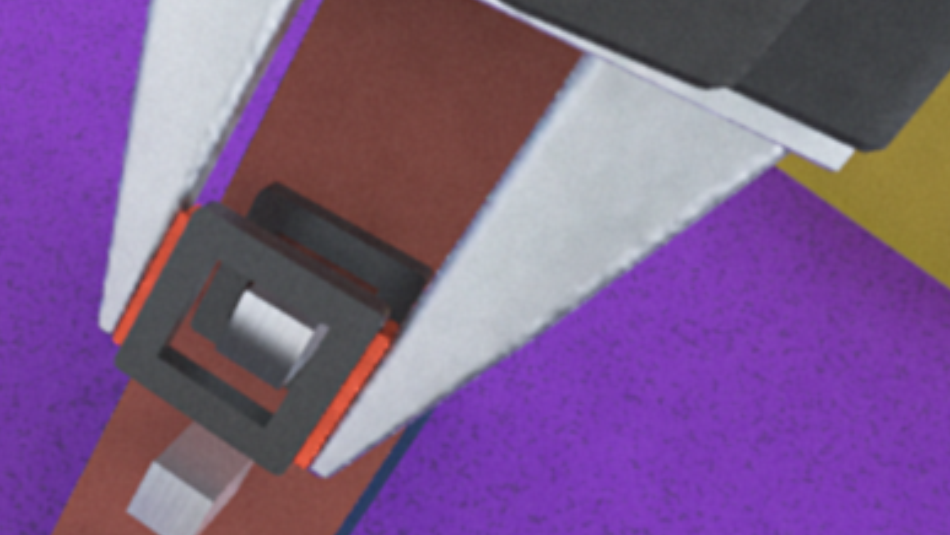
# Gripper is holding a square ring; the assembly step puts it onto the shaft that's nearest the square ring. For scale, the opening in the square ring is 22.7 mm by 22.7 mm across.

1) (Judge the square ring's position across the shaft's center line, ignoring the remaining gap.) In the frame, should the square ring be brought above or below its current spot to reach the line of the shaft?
Below
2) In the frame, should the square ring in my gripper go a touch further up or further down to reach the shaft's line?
down
